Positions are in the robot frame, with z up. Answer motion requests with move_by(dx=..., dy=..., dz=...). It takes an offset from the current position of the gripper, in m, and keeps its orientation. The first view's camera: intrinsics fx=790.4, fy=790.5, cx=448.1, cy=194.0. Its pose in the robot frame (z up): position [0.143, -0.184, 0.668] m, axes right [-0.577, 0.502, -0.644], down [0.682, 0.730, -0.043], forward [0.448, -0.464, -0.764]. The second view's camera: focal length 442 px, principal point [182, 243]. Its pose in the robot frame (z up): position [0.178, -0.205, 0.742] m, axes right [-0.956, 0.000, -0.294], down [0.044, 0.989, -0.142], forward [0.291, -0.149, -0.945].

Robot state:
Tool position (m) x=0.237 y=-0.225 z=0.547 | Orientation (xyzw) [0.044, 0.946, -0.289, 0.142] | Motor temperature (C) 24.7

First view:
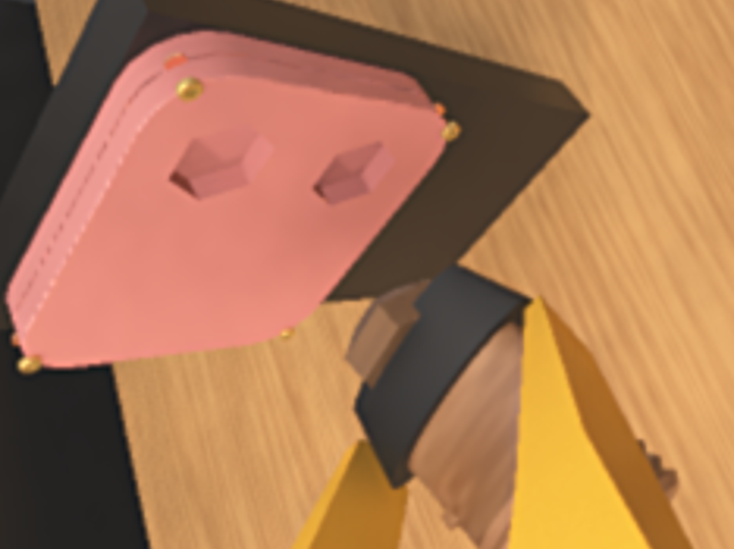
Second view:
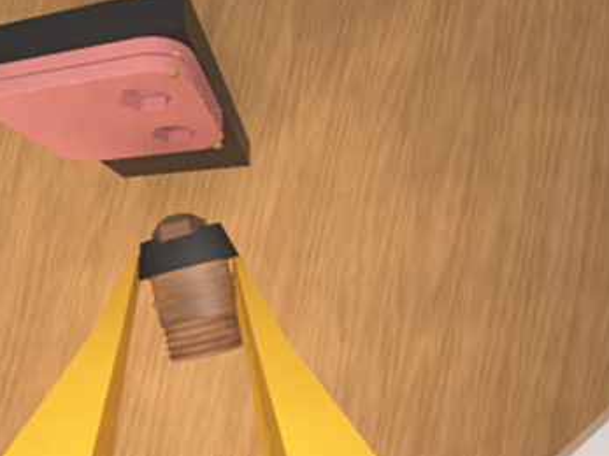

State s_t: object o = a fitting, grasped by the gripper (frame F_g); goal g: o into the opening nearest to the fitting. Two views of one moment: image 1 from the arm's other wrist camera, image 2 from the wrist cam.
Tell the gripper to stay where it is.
move_by(dx=0.000, dy=0.000, dz=0.000)
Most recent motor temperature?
24.7 C
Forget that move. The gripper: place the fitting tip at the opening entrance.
move_by(dx=0.013, dy=-0.056, dz=0.007)
